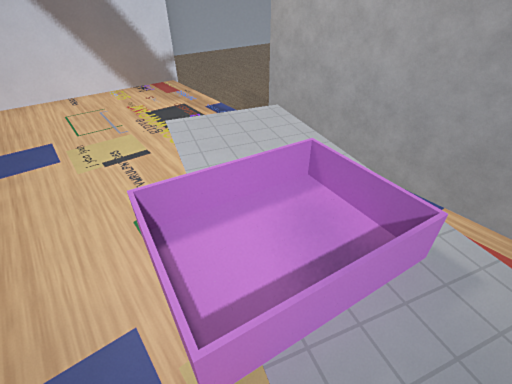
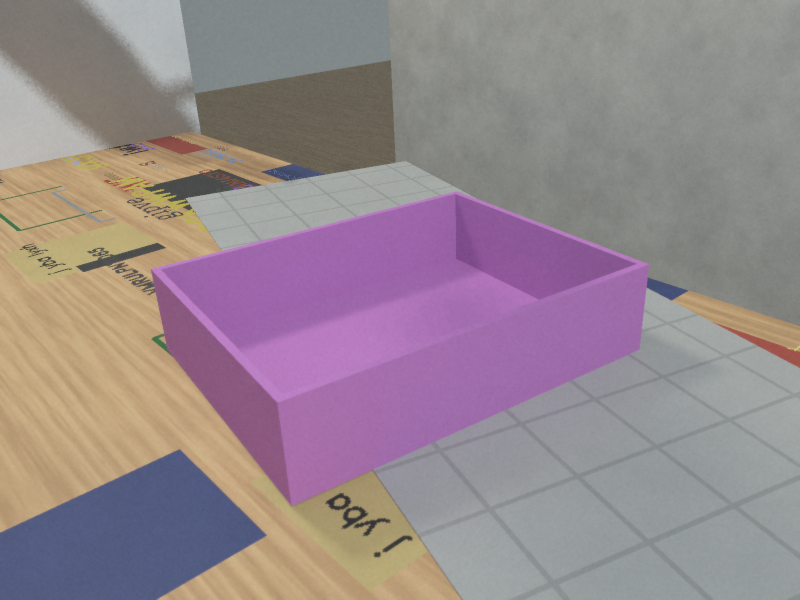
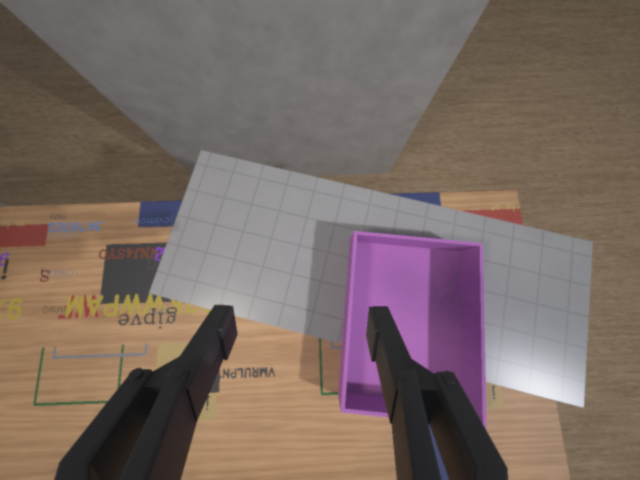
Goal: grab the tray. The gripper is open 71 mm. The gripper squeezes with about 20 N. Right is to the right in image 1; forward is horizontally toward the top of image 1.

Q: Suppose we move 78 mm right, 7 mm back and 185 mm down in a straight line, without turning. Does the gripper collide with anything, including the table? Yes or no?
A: No
